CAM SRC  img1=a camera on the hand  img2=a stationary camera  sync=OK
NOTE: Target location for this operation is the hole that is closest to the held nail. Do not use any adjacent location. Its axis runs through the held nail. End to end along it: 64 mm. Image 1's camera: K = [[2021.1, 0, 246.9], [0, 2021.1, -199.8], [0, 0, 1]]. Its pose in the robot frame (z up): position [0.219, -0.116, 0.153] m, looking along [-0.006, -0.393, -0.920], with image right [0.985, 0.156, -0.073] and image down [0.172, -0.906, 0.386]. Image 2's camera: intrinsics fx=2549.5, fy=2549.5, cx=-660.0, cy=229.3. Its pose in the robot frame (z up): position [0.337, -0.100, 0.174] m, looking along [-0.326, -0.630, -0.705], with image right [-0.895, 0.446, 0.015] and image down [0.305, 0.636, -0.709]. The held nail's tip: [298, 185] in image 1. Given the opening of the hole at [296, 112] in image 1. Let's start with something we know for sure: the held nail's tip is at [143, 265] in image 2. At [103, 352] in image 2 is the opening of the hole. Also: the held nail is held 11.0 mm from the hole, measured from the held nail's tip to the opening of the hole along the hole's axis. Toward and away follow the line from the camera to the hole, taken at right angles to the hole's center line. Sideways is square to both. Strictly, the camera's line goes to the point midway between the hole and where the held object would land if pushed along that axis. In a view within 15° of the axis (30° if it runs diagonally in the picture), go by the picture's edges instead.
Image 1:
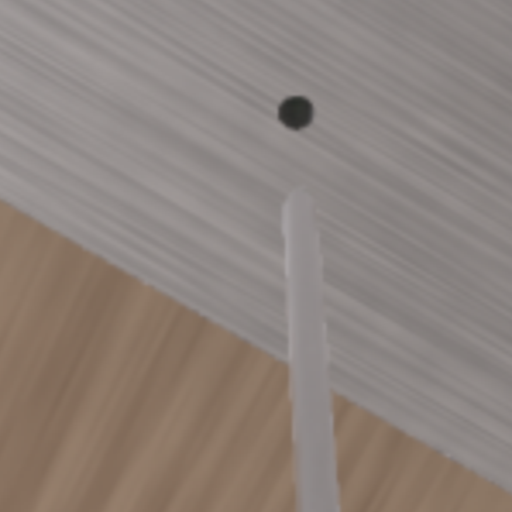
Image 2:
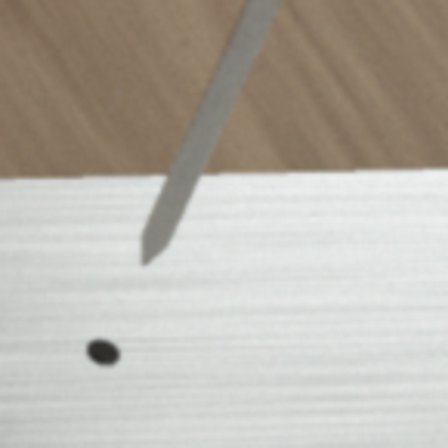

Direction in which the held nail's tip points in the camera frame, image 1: [0.00, -0.28, 0.96]
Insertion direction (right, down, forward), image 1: [0.00, -0.28, 0.96]
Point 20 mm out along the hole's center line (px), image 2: [177, 188]
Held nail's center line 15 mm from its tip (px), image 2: [203, 133]
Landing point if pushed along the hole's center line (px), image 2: [104, 352]
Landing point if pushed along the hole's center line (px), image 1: [294, 112]

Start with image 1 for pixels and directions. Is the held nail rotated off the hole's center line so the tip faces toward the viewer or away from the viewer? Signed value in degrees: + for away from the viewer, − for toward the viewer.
0
